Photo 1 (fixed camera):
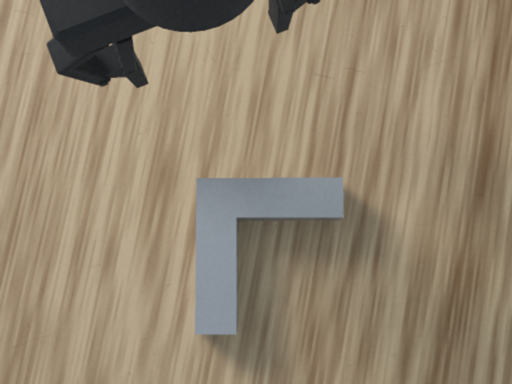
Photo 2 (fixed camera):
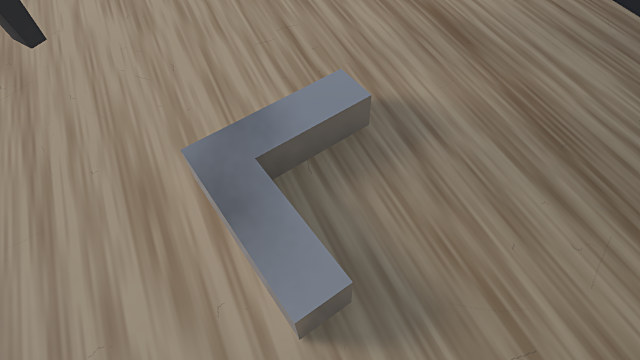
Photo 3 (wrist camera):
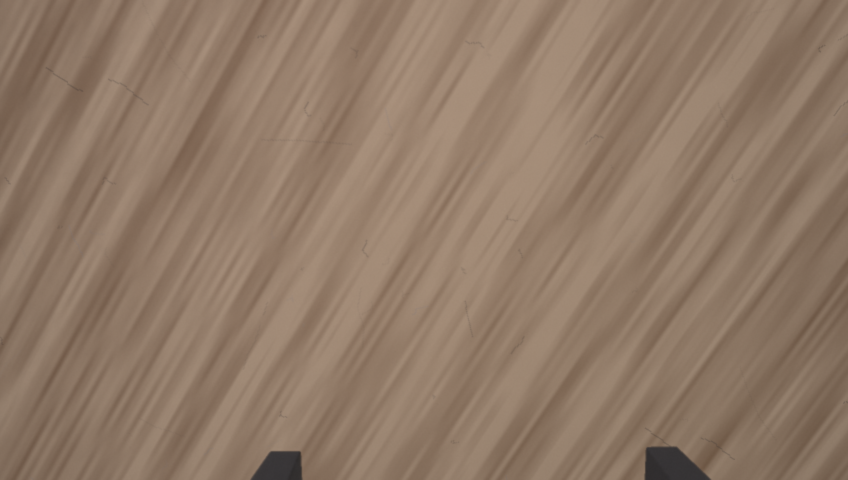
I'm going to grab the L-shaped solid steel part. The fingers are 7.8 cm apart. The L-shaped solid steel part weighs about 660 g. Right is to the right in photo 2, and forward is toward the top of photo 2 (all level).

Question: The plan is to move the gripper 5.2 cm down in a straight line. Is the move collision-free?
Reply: Yes
